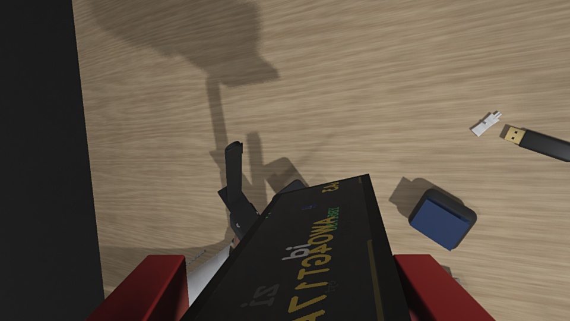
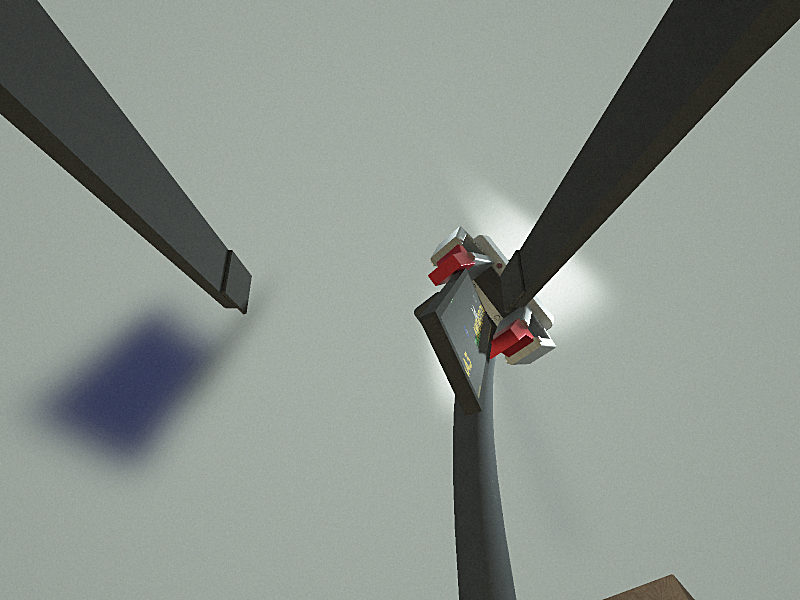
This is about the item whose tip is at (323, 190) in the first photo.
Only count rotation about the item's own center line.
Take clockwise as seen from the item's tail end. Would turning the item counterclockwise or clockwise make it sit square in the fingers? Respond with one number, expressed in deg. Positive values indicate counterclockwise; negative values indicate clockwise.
-15
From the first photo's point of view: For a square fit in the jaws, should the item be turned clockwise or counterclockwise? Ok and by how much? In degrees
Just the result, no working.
15° clockwise
